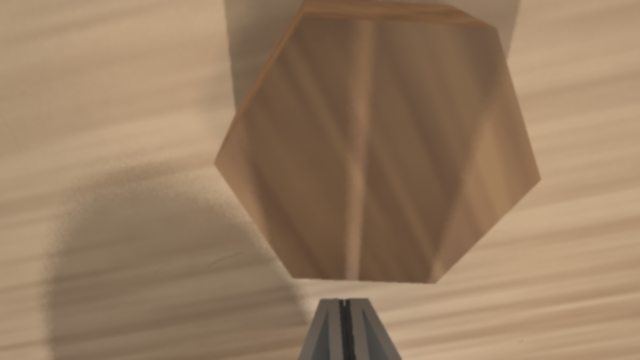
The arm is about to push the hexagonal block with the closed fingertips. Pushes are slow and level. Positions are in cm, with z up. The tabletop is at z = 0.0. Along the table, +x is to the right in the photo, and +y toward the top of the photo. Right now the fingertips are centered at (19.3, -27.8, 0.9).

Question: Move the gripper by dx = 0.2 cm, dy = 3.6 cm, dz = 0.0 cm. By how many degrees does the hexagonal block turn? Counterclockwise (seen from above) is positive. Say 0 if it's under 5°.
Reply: 0

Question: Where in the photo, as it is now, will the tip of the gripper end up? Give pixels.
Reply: (361, 183)
